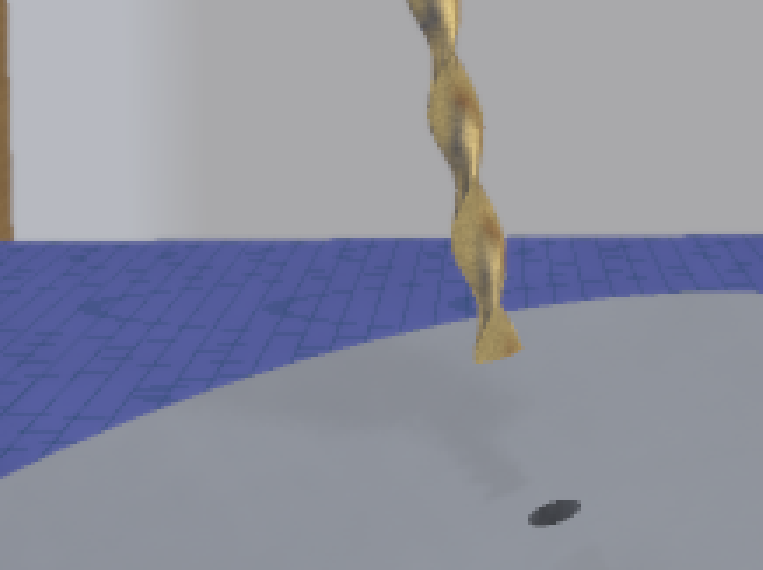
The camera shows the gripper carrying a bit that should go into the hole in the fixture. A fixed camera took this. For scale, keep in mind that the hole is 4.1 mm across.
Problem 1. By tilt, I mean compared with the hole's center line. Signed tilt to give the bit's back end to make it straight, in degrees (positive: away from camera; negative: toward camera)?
+4°
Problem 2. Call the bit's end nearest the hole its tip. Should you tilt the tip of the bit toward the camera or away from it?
toward
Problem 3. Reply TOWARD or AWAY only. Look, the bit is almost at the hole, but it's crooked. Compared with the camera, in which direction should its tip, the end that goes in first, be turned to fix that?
TOWARD
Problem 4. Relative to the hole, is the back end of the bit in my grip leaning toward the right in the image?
Yes
